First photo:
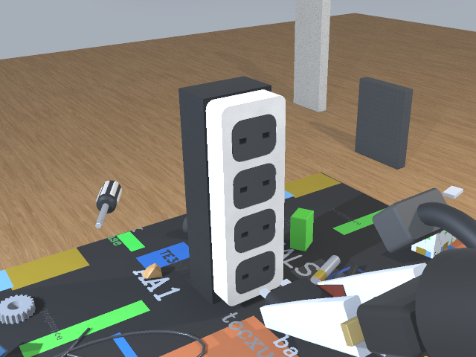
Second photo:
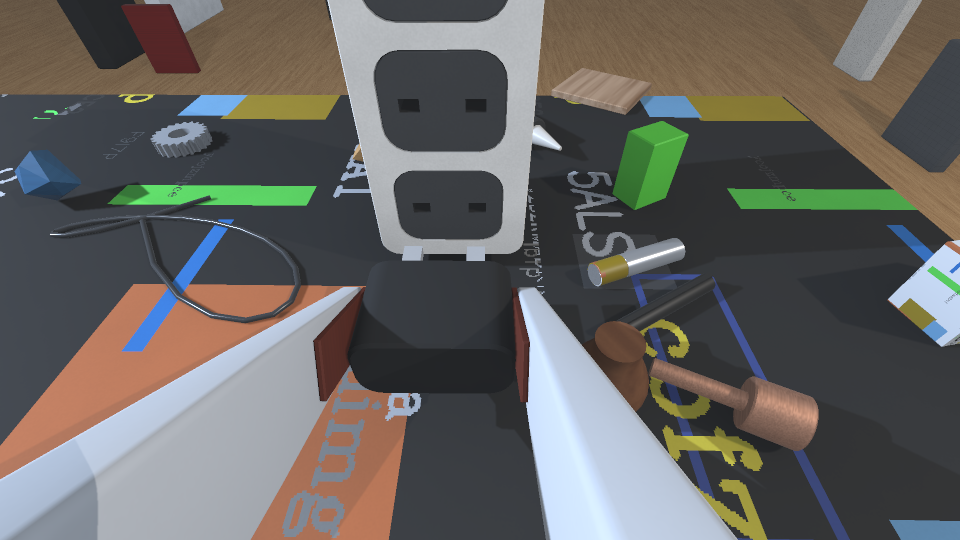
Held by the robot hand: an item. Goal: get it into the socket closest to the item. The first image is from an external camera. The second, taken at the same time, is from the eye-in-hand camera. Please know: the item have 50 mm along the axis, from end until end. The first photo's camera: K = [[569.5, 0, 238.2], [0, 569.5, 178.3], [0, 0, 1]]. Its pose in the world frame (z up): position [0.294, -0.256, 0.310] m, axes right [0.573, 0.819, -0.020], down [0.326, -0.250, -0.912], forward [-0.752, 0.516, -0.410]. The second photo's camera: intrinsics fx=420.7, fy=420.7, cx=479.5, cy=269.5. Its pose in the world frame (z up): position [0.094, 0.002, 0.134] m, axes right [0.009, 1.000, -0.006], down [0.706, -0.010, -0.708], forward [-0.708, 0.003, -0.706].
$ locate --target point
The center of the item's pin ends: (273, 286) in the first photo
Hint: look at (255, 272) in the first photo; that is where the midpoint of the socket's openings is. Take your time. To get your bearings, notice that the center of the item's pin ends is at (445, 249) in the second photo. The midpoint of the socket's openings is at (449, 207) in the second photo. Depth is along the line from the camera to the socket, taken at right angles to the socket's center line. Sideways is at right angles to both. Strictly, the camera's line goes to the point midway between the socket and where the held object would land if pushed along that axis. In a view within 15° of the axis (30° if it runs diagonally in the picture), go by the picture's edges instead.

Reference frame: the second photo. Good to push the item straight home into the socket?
Yes. It's lined up and straight, so guide it straight in.
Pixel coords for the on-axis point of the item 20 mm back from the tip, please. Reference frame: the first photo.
(288, 297)
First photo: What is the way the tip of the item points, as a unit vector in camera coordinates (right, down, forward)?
[-0.56, -0.33, 0.76]
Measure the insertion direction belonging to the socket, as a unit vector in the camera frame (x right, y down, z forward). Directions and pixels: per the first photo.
[-0.56, -0.33, 0.76]
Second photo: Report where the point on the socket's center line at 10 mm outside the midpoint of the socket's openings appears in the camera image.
(447, 223)
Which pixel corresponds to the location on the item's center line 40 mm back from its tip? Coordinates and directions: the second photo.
(435, 342)
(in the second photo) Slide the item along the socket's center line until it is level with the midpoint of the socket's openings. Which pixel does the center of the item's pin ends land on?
(449, 207)
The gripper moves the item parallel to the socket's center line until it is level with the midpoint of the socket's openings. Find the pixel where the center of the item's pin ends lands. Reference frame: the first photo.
(255, 272)
